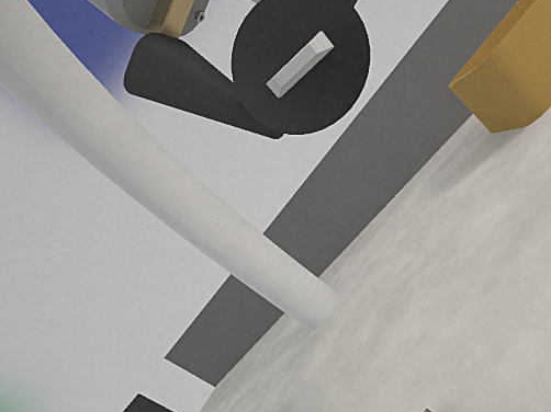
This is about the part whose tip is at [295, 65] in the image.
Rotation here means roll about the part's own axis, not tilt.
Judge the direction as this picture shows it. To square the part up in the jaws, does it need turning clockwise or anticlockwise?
anticlockwise
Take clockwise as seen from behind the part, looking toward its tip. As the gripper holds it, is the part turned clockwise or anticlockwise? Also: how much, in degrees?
16° anticlockwise
